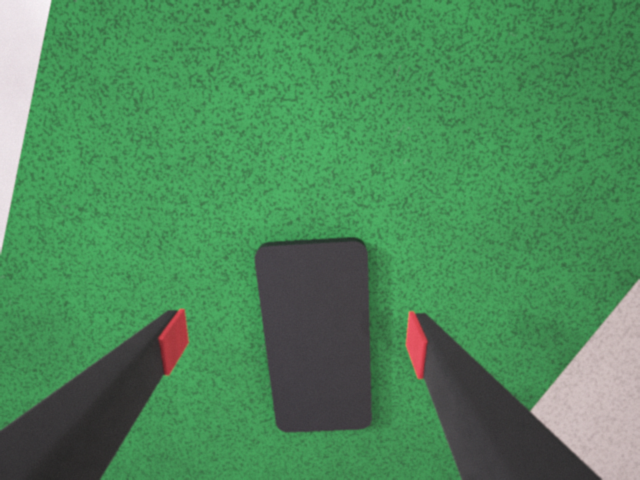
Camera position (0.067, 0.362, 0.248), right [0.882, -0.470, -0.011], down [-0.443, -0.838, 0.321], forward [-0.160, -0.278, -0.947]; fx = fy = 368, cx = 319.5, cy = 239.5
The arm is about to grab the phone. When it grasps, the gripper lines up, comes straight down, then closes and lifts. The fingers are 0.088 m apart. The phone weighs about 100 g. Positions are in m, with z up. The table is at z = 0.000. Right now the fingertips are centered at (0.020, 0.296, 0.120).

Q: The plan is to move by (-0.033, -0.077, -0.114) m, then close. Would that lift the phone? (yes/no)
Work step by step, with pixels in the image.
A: Open fingertips: (261, 340) and (376, 341)
Their height above the table: 0.006 m
Way in: clear.
The fingers overlap it by 0.004 m from their tips.
Width at the pads: 0.079 m
Once gripped, the pads press on it head-on.
Weight: about 100 g
Center of mass: (317, 342), 0.002 m horizontally from the middle of where it's gripped
The pads can hold that.
Answer: yes
